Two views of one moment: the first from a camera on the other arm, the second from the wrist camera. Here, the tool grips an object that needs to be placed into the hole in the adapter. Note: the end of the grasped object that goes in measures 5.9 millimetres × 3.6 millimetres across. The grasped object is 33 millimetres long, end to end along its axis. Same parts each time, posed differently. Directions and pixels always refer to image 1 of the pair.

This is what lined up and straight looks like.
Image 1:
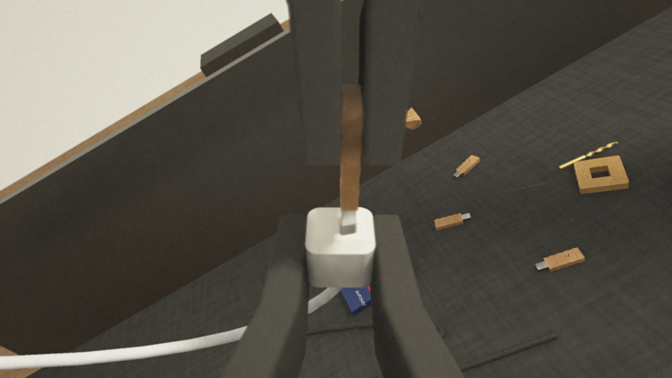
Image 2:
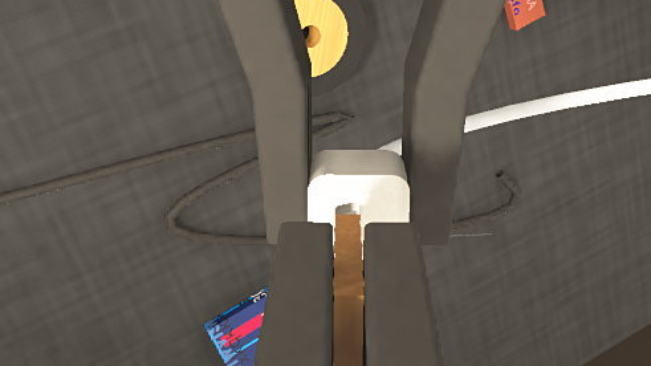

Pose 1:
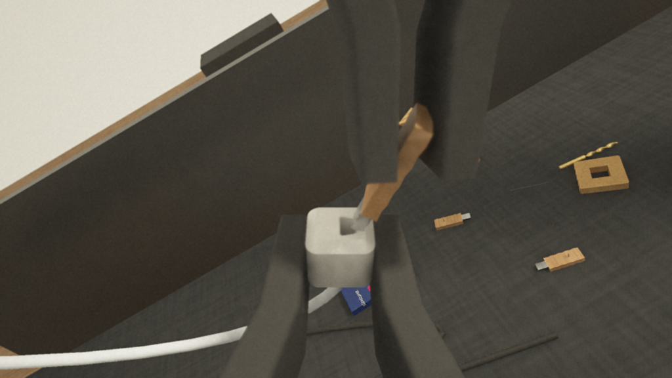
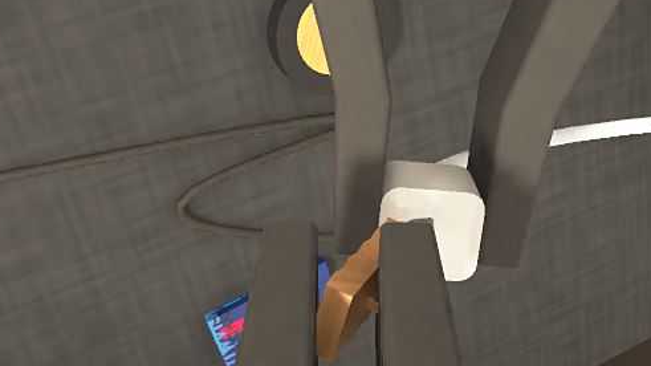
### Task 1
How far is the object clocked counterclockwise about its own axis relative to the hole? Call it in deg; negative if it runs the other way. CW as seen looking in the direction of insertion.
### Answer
-11
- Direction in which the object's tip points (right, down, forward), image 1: [-0.36, 0.69, 0.63]
